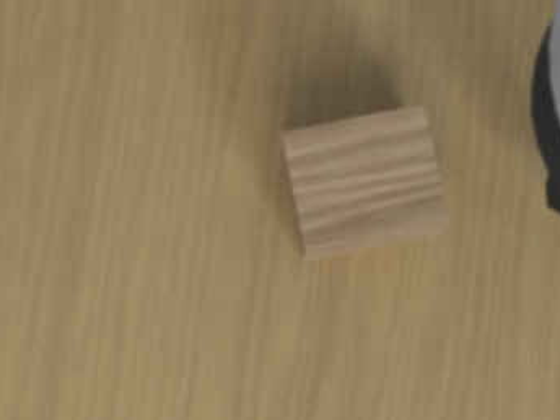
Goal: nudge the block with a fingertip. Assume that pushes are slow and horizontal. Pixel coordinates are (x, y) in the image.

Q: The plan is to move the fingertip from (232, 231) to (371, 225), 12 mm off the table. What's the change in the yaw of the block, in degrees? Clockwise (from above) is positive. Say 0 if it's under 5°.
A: -23
